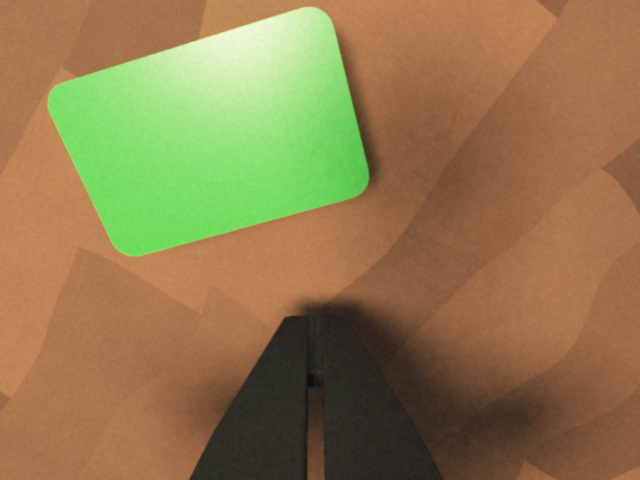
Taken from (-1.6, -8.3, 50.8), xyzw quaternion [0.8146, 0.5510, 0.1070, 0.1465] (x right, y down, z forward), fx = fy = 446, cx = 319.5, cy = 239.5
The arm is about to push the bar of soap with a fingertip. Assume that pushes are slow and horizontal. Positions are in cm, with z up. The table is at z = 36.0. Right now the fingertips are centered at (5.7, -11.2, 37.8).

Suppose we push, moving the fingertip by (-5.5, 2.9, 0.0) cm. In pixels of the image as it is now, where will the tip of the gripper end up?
(337, 132)

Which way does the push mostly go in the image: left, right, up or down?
up

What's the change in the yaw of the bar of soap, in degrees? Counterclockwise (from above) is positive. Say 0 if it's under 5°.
26

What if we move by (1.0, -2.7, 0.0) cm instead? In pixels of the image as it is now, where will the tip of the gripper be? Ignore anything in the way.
(252, 369)

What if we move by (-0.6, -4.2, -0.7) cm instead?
(199, 337)
